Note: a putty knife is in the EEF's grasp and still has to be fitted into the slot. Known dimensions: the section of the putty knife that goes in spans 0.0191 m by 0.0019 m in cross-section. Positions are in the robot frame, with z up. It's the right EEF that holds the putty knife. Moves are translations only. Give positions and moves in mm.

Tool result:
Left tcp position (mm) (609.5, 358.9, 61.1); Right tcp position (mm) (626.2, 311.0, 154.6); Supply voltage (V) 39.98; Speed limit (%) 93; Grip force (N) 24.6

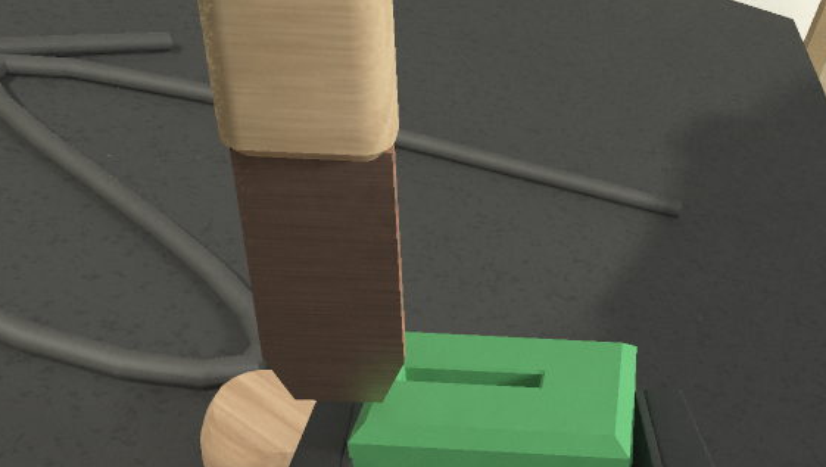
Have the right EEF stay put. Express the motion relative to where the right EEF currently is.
(0.0, 0.0, 0.0)
